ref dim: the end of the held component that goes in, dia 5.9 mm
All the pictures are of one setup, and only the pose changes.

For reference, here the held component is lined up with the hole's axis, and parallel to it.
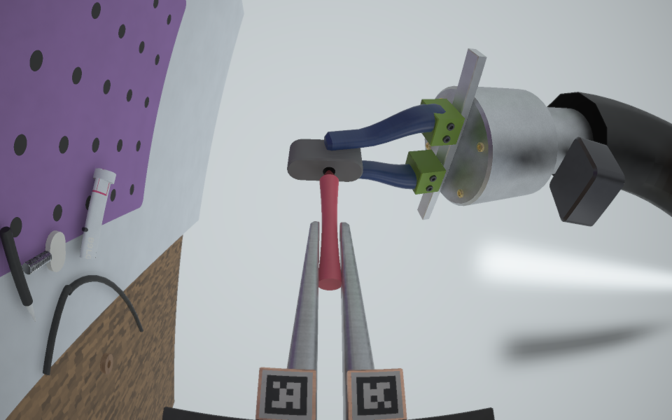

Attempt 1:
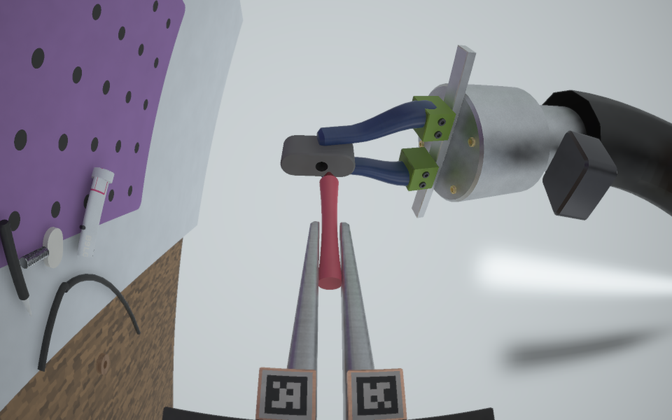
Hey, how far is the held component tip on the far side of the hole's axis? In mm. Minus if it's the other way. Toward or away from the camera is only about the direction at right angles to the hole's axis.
+1.1
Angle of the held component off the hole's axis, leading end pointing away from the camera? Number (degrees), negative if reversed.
0
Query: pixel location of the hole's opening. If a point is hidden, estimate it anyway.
(321, 166)
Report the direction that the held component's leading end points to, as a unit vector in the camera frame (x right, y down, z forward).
[0.00, -0.71, 0.70]

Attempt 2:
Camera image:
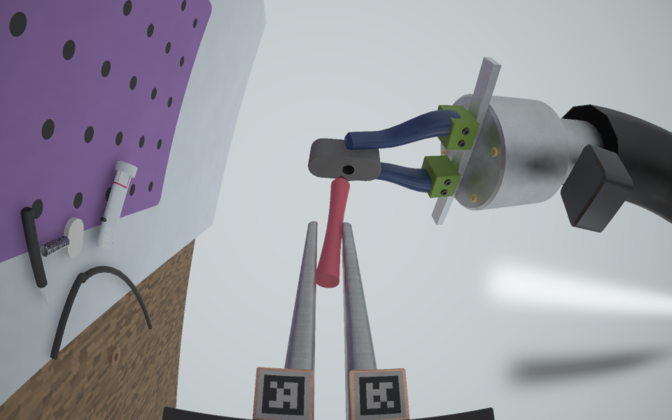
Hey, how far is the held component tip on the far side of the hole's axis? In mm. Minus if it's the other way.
-0.3
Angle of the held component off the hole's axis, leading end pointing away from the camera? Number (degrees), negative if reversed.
+3
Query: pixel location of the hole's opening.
(348, 170)
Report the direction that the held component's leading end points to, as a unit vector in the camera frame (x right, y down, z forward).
[0.12, -0.66, 0.74]

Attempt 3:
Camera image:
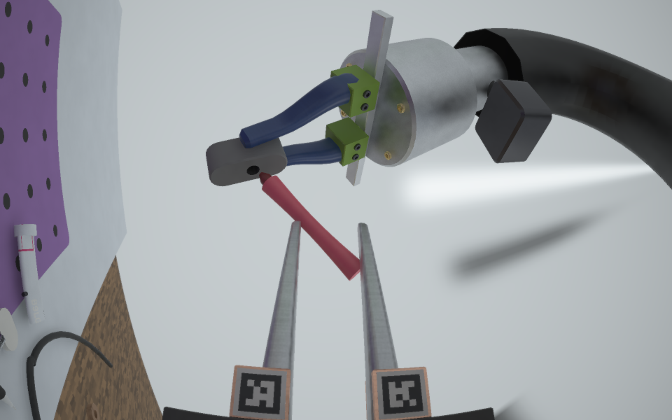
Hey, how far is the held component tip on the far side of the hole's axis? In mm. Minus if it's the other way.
-0.1
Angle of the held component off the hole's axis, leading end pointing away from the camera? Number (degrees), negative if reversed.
-10
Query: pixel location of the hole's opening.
(253, 170)
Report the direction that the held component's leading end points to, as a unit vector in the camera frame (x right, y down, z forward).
[-0.68, -0.66, 0.31]

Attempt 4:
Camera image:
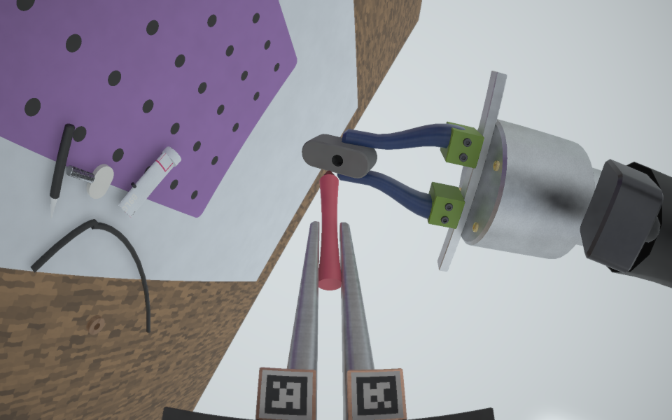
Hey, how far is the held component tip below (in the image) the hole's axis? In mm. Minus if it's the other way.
+3.4
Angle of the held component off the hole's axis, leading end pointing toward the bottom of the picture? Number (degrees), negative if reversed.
-22
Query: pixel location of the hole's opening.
(337, 160)
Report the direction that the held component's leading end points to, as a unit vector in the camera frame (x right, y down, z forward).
[0.00, -0.73, 0.68]

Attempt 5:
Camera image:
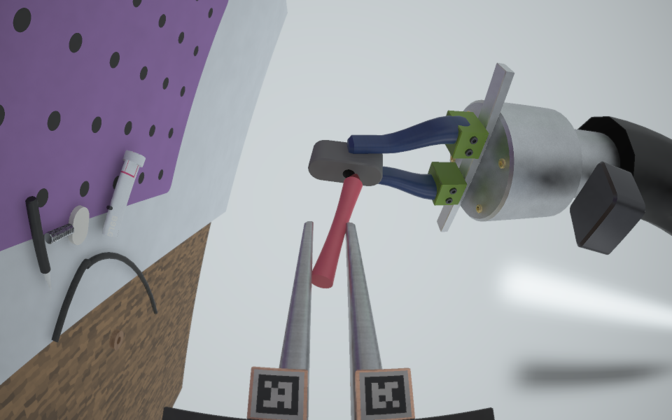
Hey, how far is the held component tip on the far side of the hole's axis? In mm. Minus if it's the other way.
-1.4
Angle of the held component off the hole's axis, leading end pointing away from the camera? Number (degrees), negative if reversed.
0
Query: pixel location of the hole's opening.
(348, 174)
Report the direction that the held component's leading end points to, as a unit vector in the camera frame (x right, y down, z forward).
[0.27, -0.69, 0.67]

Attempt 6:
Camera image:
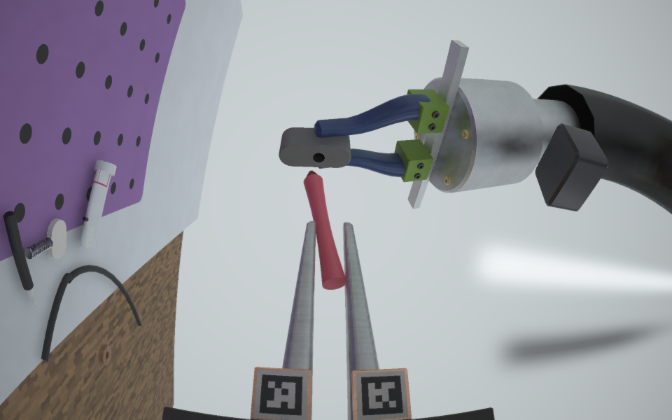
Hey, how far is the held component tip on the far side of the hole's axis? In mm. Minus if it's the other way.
-0.2
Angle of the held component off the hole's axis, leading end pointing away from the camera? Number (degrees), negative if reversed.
0
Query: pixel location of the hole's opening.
(318, 157)
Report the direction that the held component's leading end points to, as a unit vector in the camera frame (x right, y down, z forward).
[-0.17, -0.73, 0.67]

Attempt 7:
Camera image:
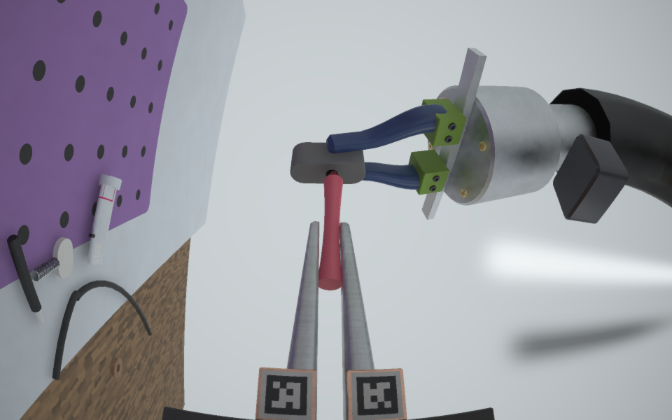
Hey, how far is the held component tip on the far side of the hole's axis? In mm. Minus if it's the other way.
-1.4
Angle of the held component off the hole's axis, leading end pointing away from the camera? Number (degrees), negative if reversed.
0
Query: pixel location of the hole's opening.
(331, 174)
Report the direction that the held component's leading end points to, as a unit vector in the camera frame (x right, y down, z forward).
[0.04, -0.73, 0.69]
